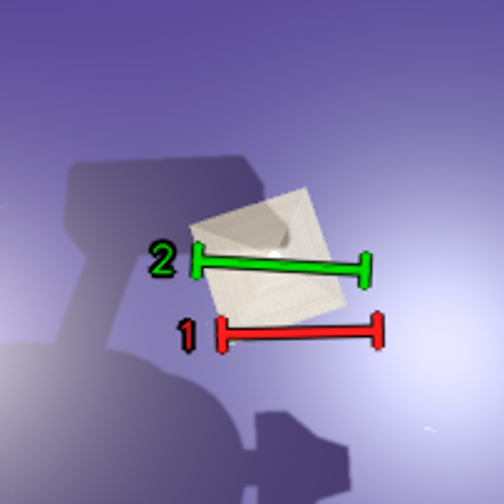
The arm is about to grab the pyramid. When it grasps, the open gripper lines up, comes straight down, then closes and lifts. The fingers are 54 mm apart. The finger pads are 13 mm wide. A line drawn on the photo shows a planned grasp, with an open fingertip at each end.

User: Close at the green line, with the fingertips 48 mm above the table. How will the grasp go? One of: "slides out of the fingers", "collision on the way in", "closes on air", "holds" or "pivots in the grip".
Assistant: closes on air
